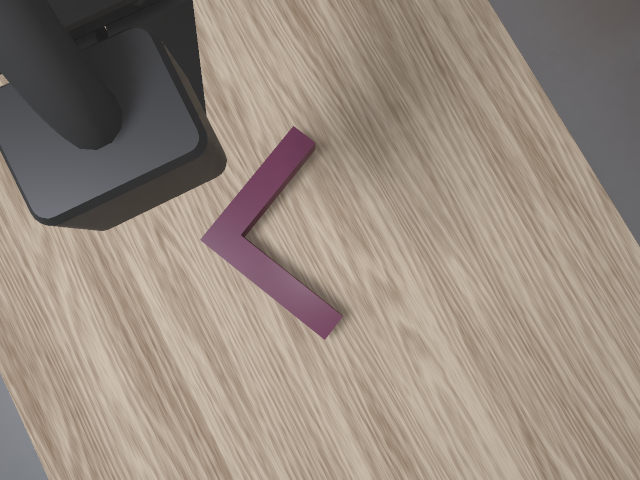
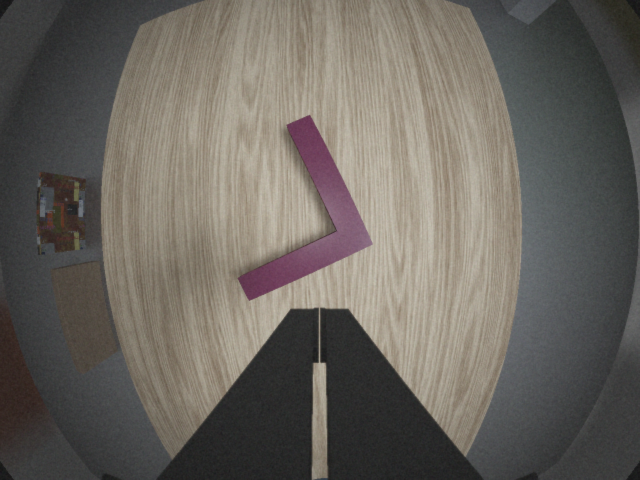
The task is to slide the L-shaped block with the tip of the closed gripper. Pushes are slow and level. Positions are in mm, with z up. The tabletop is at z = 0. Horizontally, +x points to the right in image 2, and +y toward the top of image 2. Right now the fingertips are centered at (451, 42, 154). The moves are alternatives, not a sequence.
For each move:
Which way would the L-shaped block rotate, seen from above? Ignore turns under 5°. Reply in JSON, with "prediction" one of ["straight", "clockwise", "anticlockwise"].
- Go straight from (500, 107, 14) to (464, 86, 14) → {"prediction": "straight"}
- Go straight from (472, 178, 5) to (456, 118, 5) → {"prediction": "anticlockwise"}
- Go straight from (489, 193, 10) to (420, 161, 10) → {"prediction": "anticlockwise"}
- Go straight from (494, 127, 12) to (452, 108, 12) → {"prediction": "anticlockwise"}
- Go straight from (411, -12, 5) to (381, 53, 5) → {"prediction": "clockwise"}
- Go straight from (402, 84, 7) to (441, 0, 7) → {"prediction": "anticlockwise"}
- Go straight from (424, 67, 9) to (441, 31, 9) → {"prediction": "anticlockwise"}
